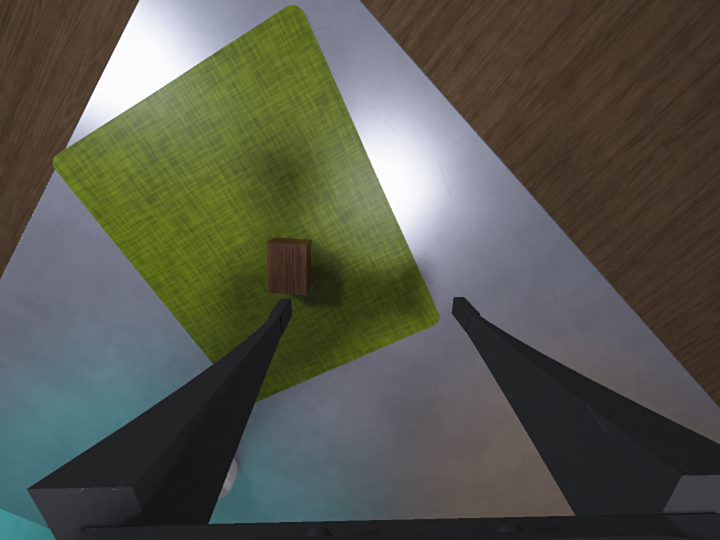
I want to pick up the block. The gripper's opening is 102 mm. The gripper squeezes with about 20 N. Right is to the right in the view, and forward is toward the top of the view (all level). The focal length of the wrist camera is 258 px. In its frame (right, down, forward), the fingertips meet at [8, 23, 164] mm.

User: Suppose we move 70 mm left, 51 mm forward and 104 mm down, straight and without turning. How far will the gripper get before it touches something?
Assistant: All the way

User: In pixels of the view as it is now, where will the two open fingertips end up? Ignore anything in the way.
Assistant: [239, 209] and [346, 209]
